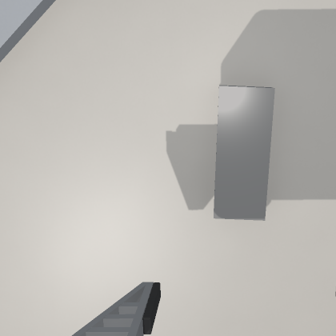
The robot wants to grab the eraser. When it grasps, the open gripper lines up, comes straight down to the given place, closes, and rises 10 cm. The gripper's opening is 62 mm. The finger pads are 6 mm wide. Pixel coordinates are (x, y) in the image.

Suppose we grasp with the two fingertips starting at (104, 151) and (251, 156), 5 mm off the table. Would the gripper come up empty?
Yes
